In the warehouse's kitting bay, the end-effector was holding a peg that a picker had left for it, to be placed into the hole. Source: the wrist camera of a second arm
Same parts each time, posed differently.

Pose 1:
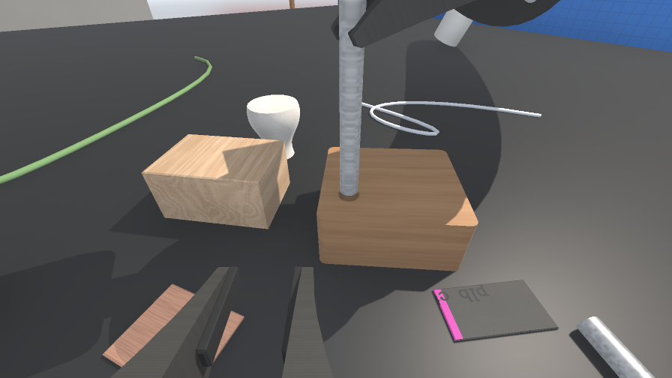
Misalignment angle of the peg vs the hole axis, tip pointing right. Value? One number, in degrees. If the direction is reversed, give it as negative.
+0.2
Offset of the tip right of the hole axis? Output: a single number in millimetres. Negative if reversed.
0.0
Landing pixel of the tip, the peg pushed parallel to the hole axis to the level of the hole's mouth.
[348, 194]
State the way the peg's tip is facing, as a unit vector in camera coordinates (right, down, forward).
[0.02, 0.79, 0.61]

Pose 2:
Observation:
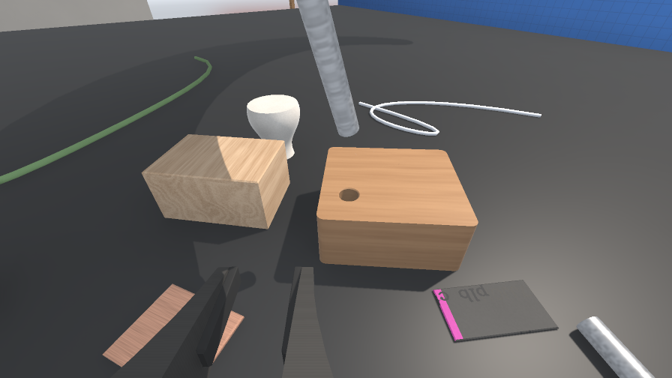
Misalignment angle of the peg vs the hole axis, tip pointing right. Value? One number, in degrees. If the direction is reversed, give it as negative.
+13.7
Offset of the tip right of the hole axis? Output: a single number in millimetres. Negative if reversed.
-0.6
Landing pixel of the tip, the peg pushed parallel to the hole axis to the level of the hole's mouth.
[347, 197]
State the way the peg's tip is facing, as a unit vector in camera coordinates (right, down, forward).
[0.26, 0.64, 0.72]

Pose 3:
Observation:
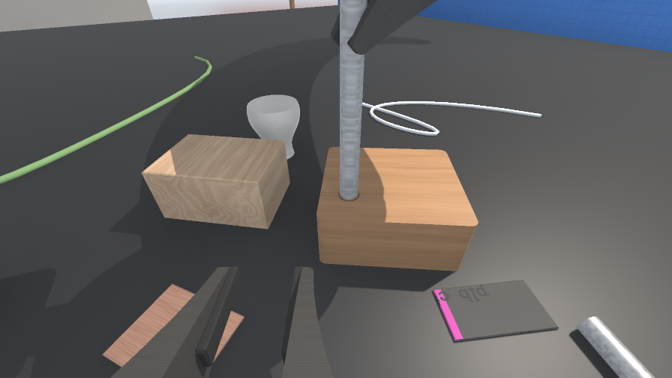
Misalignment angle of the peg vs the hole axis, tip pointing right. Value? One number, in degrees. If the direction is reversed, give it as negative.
0.0
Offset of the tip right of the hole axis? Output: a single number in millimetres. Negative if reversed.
0.0
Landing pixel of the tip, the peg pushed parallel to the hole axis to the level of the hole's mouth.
[348, 194]
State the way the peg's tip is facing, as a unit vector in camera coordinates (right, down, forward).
[0.01, 0.79, 0.61]

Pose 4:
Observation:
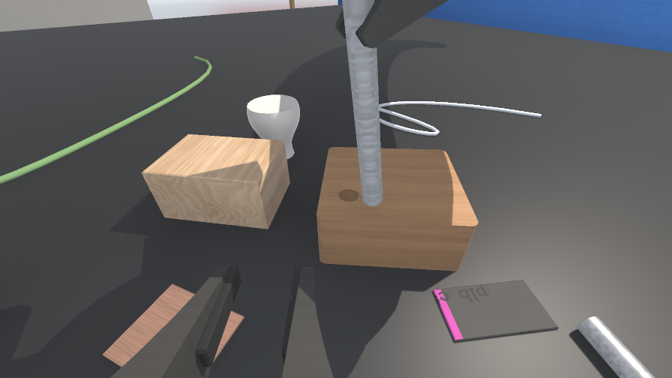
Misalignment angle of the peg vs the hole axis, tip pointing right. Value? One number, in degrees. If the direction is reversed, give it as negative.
+6.9
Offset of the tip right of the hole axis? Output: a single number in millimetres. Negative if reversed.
+10.0
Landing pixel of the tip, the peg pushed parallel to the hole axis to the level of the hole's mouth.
[371, 210]
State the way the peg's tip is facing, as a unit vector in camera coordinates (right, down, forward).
[0.14, 0.74, 0.65]

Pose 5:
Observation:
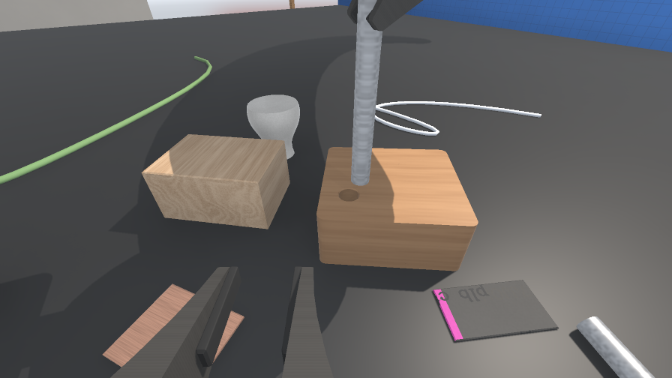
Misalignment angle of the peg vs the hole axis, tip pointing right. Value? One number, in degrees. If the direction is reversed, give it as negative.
-0.5
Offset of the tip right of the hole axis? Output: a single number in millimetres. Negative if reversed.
+4.6
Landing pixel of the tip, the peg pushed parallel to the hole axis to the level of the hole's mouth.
[359, 191]
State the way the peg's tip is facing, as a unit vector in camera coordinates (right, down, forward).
[0.01, 0.78, 0.62]

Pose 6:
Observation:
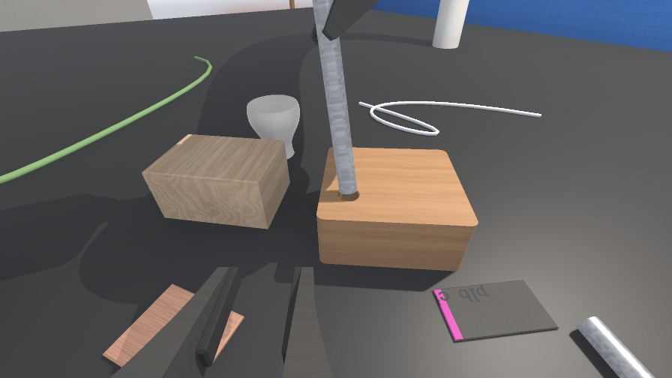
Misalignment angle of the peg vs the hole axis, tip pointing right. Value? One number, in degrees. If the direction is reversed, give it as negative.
+8.1
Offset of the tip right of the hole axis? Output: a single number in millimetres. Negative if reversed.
-0.2
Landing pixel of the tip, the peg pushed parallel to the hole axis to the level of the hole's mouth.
[348, 194]
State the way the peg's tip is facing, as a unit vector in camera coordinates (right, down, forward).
[0.14, 0.93, 0.34]

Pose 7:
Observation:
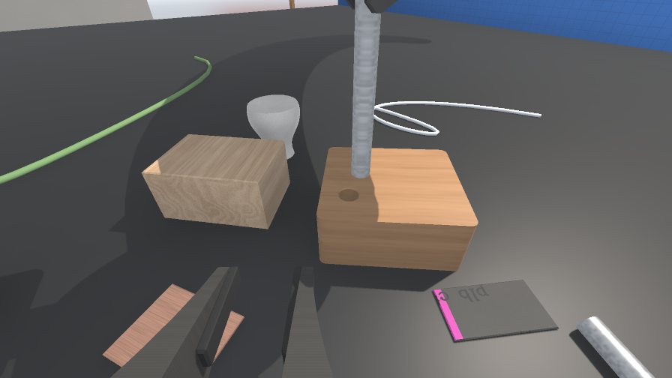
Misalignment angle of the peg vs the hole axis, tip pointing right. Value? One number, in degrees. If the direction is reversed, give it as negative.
+0.3
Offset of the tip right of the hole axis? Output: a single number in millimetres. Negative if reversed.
+4.7
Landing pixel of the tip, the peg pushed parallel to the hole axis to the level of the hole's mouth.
[359, 191]
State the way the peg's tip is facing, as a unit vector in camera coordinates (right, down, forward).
[0.02, 0.80, 0.60]

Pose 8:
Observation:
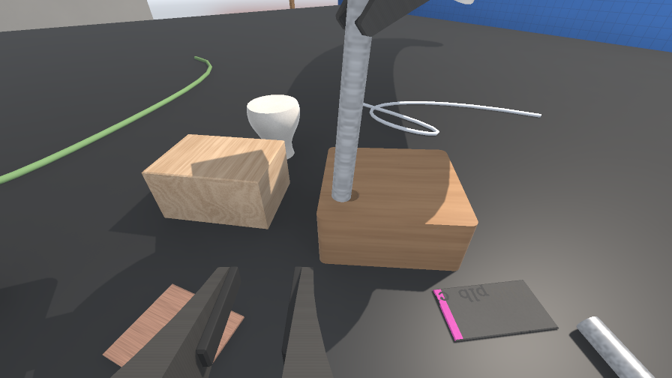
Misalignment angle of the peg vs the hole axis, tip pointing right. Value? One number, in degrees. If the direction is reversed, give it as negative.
-4.7
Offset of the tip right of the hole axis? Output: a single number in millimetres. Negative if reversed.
-3.1
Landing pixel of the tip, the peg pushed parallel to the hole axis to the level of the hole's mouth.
[341, 207]
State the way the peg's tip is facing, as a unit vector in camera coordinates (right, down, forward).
[-0.07, 0.82, 0.57]
